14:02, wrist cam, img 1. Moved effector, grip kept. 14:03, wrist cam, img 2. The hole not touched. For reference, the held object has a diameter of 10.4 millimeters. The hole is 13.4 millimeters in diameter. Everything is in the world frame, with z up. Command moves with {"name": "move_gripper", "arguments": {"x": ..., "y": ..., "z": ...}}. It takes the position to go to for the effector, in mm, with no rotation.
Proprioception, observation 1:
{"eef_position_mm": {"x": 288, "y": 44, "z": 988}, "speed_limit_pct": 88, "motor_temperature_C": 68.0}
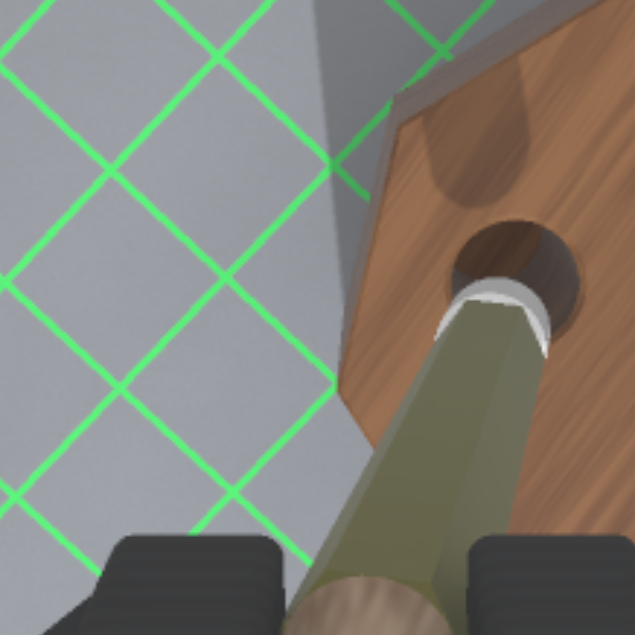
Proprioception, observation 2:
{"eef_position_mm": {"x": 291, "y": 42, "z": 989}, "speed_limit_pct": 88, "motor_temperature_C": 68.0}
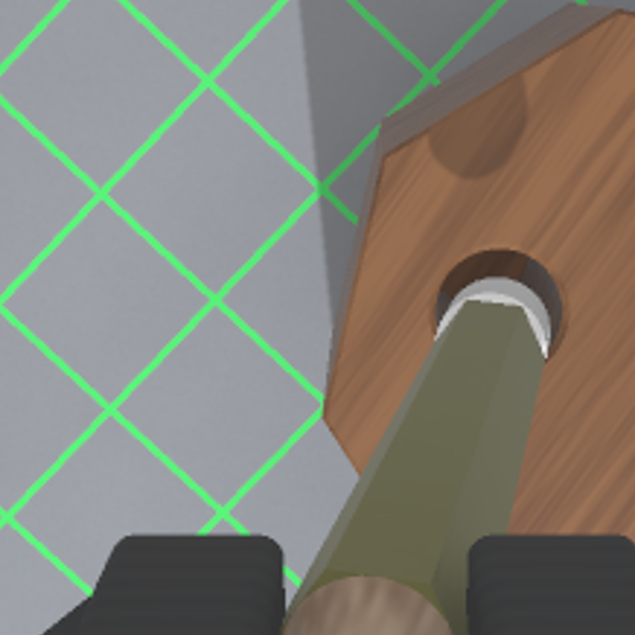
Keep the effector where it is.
{"name": "move_gripper", "arguments": {"x": 291, "y": 42, "z": 989}}
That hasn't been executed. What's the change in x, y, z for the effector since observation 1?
{"x": 3, "y": -2, "z": 1}
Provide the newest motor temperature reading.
68.0 C
